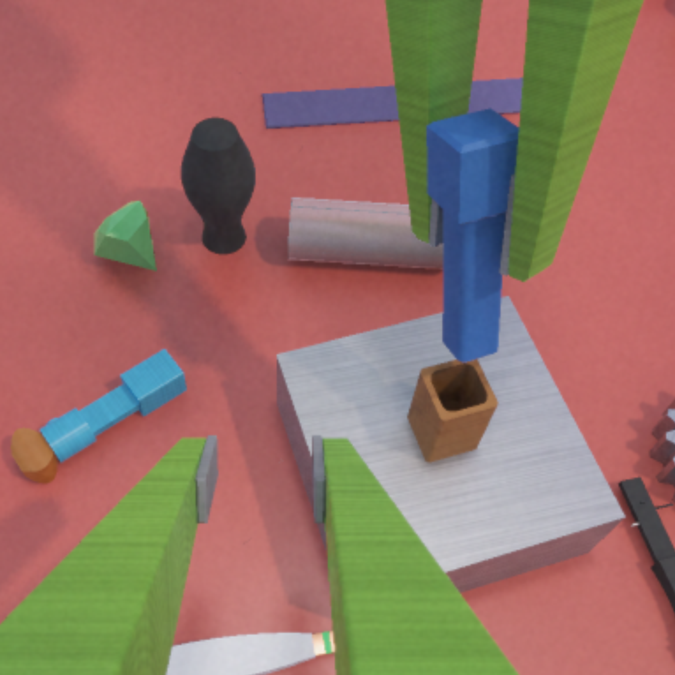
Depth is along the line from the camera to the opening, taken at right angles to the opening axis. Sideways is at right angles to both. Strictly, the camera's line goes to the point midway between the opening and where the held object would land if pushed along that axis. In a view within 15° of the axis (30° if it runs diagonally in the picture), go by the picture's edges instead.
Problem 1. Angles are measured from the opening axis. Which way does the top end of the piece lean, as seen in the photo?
Left

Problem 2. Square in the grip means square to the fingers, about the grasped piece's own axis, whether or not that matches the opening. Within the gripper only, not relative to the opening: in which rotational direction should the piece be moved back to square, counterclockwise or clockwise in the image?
Counterclockwise

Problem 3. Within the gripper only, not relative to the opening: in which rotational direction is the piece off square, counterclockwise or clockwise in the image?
Clockwise

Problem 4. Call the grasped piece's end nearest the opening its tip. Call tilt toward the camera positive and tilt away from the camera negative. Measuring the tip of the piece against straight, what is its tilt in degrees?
+17°

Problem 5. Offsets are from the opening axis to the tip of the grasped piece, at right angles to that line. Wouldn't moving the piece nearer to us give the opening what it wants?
Yes

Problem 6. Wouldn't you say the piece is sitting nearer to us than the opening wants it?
No
